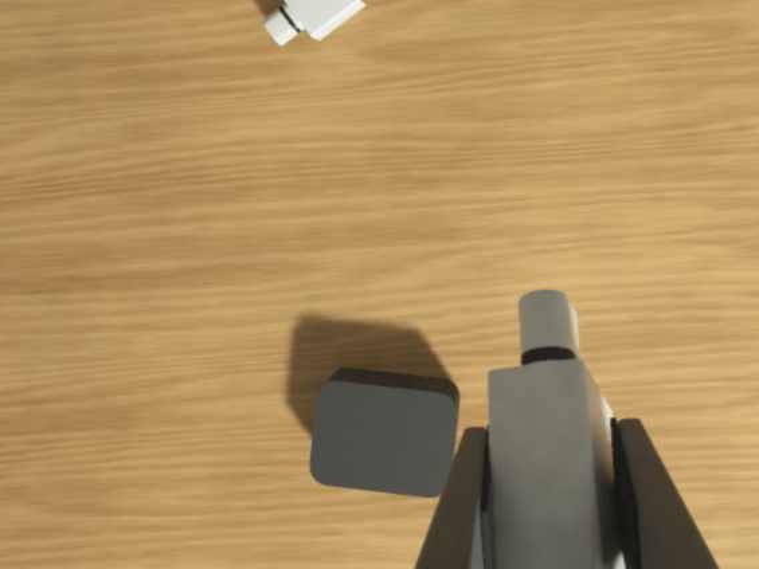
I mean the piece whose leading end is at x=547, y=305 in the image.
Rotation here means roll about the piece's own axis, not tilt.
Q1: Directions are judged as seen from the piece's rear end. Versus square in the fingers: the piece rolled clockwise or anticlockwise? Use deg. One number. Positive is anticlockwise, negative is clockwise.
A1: 11.3

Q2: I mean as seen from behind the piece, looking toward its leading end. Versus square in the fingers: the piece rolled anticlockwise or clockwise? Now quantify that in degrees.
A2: anticlockwise, 11.3°
